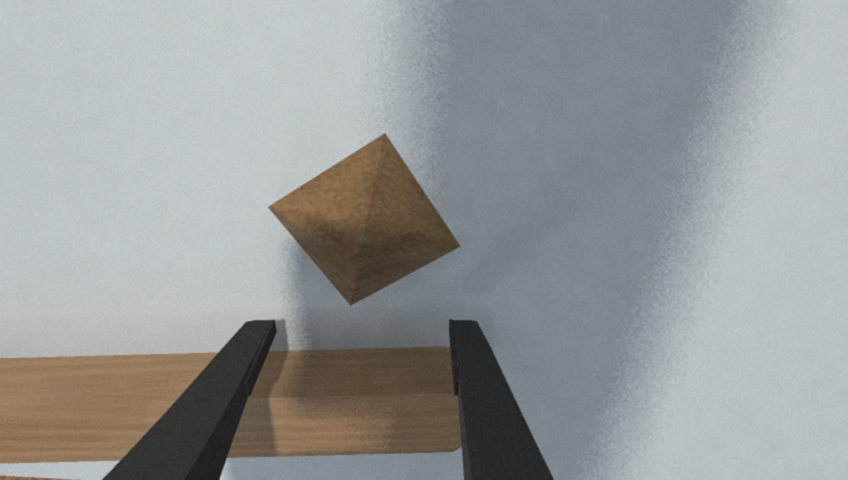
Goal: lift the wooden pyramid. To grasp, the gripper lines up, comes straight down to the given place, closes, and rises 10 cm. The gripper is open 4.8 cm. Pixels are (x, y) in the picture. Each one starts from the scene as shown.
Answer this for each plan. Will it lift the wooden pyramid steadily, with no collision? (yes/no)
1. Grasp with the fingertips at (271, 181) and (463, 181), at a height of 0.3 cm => no
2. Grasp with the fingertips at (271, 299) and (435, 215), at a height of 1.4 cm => no
